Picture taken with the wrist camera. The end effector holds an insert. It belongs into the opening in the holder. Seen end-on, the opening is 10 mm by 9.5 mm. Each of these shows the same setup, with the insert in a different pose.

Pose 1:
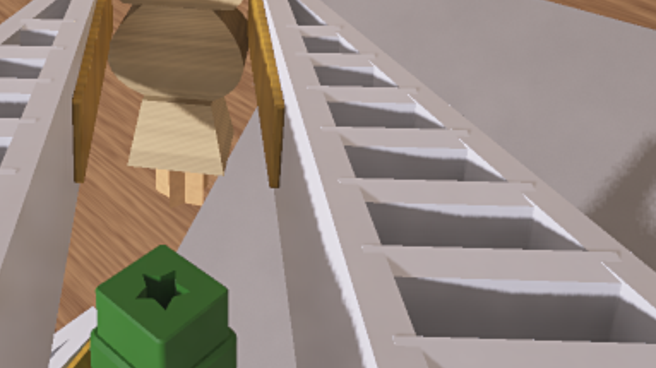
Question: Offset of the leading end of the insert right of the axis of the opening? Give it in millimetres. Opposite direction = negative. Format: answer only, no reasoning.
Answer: 4

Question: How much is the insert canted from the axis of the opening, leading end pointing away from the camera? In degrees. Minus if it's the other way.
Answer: 0

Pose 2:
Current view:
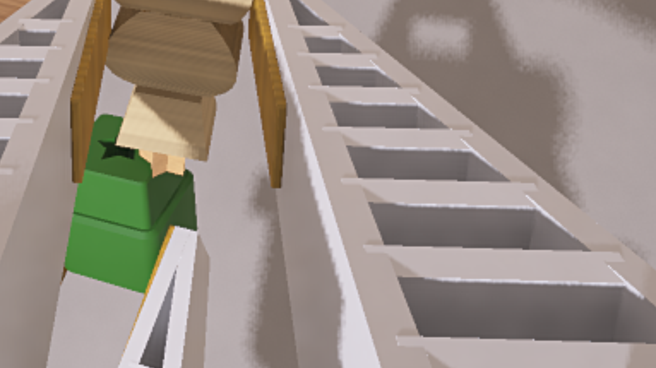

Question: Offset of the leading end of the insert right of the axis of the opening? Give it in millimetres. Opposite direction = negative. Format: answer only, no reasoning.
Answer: 8

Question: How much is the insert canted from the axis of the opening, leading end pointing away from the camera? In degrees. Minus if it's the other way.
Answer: 13

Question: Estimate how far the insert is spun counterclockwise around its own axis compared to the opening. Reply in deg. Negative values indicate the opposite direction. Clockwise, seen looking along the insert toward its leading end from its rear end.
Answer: 14

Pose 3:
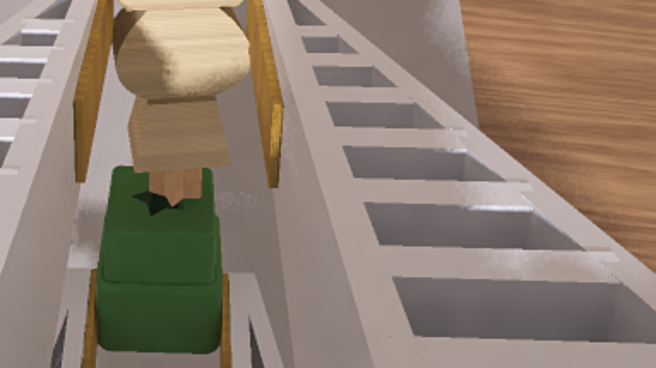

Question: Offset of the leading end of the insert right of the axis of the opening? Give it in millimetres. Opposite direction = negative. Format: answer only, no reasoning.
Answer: 3

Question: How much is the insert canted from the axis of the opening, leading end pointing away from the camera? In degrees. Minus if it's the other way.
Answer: 0

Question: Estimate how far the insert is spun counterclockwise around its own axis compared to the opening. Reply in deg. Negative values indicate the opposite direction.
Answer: 9

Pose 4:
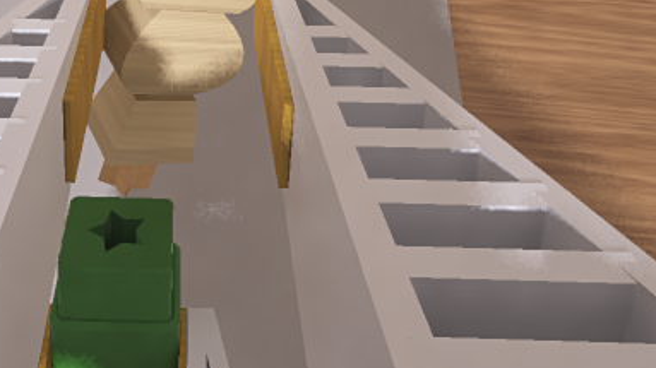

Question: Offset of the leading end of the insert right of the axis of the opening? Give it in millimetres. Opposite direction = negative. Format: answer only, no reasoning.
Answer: 1

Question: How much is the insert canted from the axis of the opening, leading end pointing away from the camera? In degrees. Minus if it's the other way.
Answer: 2

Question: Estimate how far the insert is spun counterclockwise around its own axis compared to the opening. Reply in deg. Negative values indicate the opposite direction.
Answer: 26
